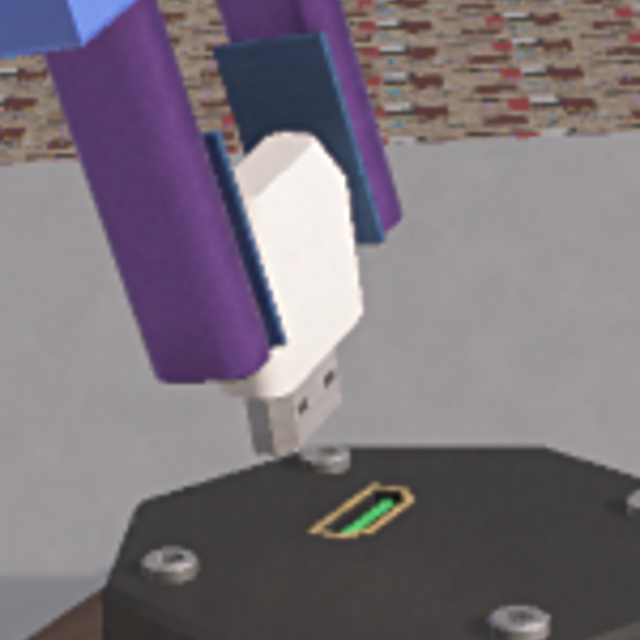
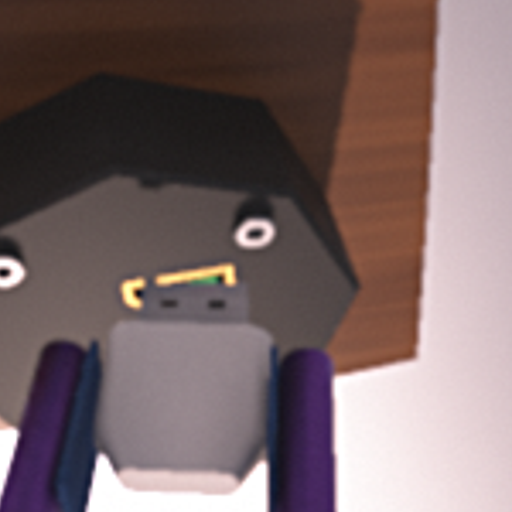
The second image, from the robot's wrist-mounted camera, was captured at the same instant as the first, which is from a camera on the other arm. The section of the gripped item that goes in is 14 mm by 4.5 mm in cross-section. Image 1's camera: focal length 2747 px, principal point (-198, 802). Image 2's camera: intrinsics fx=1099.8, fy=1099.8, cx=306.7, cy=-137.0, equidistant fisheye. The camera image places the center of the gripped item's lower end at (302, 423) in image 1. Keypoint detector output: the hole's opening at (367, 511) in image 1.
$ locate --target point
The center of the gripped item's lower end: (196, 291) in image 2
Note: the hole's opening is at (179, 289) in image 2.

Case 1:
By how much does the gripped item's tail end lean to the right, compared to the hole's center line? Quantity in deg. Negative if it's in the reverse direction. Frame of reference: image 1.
-7

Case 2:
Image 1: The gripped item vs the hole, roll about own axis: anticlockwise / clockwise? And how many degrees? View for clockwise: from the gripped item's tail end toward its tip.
1 degree clockwise

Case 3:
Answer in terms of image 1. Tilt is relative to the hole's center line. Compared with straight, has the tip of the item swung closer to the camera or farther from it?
farther

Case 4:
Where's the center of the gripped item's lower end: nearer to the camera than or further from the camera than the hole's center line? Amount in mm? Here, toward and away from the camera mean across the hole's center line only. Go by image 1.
5.5 mm further

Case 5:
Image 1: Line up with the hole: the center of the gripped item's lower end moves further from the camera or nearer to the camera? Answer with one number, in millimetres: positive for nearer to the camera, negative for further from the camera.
5.5
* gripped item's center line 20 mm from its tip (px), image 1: (278, 262)
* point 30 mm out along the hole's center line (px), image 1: (367, 242)
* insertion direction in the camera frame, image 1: [0.09, 0.89, 0.44]
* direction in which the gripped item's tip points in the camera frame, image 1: [0.24, 0.77, 0.59]
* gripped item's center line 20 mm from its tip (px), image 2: (184, 409)
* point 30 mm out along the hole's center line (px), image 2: (217, 455)
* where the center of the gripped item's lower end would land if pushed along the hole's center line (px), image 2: (186, 248)
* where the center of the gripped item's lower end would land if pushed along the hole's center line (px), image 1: (303, 495)

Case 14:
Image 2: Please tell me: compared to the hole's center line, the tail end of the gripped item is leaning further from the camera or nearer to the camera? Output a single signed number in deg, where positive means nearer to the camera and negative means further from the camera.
1
